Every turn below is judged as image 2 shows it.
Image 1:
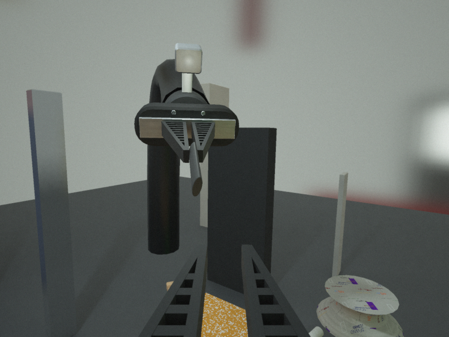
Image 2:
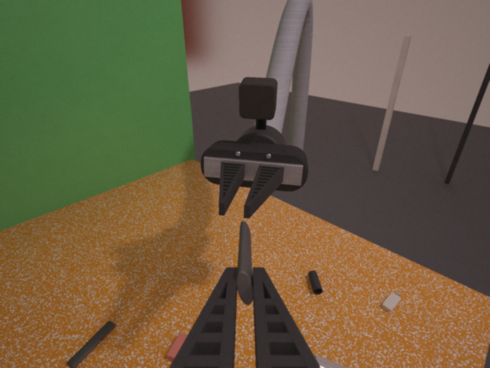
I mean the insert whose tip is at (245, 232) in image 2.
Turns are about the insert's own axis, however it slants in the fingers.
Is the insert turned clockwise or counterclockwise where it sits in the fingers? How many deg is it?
counterclockwise, 11 deg
